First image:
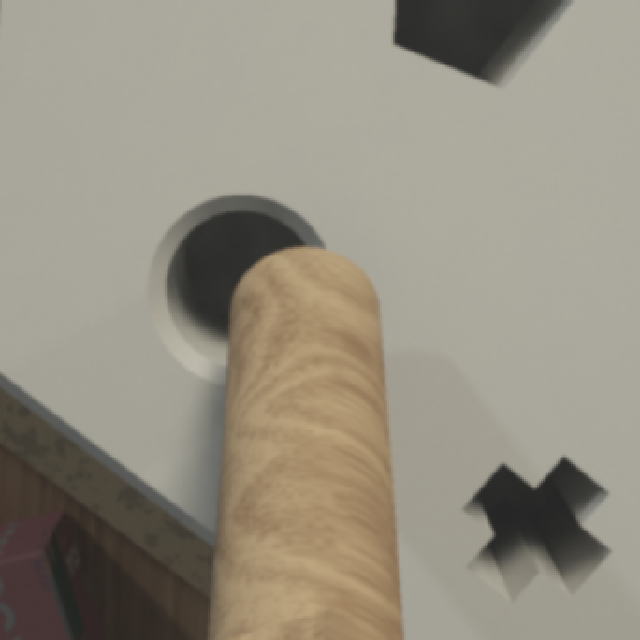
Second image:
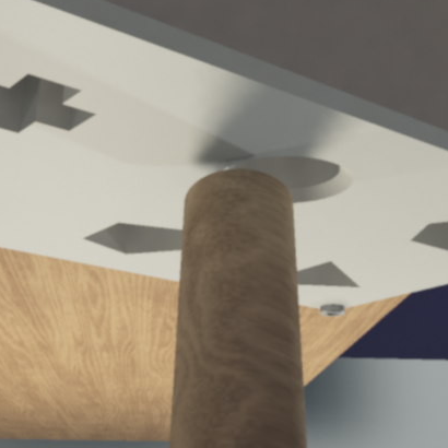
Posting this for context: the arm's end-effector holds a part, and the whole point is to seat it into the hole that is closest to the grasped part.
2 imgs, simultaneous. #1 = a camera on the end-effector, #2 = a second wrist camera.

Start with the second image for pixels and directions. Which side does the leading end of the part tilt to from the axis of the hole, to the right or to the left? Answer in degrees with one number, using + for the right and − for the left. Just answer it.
-1
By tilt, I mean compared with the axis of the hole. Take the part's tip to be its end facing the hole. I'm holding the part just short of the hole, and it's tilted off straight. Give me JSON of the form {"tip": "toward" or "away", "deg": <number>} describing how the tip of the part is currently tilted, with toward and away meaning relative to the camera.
{"tip": "away", "deg": 21}
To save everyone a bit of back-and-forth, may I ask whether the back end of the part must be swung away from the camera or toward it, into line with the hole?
Away
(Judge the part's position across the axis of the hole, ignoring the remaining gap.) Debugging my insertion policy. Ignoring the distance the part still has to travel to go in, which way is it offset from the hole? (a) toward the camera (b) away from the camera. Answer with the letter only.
a
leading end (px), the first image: [305, 316]
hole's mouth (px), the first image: [242, 293]
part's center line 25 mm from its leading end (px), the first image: [305, 442]
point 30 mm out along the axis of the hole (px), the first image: [232, 335]
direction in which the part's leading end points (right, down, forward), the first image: [0.00, -0.68, 0.74]
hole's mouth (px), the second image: [284, 181]
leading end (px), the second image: [238, 205]
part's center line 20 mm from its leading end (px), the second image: [238, 319]
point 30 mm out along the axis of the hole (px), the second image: [288, 380]
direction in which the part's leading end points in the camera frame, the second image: [0.00, -0.65, 0.76]
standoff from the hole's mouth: 4.7 mm
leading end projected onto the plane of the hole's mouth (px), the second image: [238, 176]
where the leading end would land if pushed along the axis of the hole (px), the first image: [305, 310]
